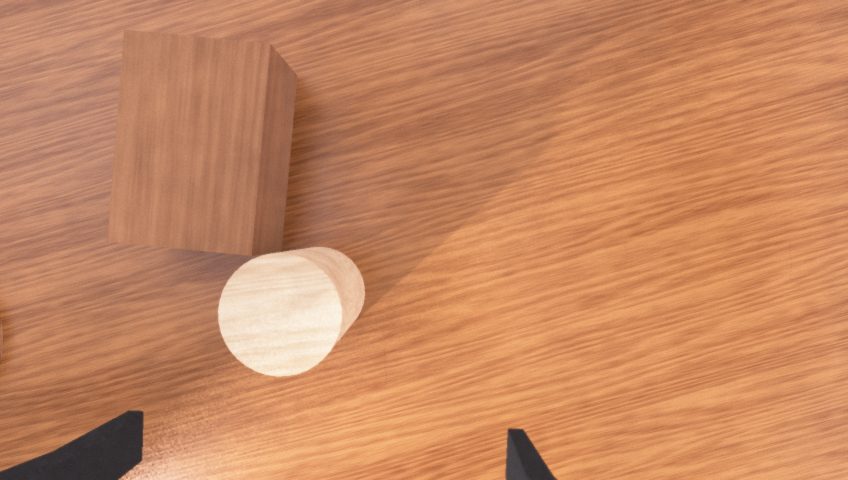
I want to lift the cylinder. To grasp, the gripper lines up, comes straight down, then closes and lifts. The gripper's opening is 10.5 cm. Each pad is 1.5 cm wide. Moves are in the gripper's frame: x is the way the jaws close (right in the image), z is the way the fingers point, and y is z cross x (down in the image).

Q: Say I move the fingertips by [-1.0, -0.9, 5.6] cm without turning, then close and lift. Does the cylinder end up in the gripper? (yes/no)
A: no

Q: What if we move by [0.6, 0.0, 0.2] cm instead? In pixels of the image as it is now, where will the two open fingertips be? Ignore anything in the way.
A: [169, 433] and [526, 450]
